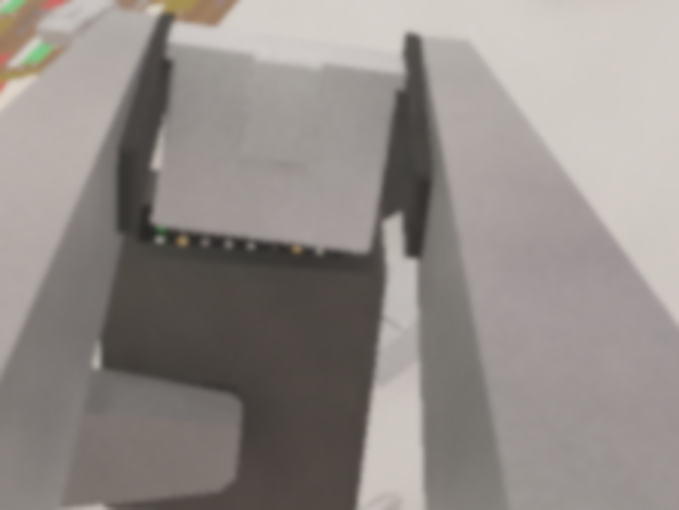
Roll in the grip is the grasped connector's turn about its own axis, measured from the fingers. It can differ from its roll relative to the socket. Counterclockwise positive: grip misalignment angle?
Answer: +2°

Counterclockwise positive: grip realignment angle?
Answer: -2°

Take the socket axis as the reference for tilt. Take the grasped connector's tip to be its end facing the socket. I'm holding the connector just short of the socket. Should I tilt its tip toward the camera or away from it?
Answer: Away from the camera.

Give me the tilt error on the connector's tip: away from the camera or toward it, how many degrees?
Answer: Toward the camera, 11°

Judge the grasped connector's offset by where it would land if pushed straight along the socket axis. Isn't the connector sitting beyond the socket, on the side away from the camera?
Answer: No

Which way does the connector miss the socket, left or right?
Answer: right

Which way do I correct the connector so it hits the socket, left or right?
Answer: left

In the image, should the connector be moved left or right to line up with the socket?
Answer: Left

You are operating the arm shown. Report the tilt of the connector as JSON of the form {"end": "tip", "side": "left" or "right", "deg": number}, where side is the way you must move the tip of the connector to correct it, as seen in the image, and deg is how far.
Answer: {"end": "tip", "side": "right", "deg": 4}

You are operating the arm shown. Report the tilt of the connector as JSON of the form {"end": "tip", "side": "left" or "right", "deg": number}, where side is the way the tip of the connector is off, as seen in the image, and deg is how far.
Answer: {"end": "tip", "side": "left", "deg": 4}

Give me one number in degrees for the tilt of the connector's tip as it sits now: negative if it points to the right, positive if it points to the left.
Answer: +4°
